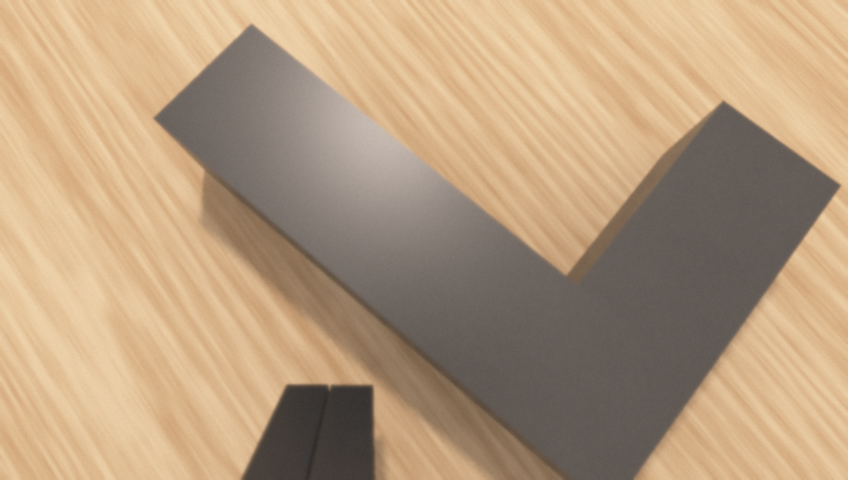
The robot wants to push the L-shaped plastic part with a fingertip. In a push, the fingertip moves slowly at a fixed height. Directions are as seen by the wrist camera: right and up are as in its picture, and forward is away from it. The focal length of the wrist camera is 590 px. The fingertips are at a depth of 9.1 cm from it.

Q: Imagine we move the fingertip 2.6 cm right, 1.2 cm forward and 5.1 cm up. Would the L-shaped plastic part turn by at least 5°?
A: Yes.

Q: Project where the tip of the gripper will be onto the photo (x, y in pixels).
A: [492, 121]

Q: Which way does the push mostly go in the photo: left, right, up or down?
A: up

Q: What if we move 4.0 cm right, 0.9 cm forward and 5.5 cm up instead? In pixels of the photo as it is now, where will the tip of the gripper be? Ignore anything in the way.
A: [573, 94]

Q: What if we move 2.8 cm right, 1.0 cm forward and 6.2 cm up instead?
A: [504, 56]

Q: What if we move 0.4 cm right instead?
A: [357, 435]

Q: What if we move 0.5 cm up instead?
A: [332, 402]

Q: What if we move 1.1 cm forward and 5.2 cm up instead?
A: [342, 114]
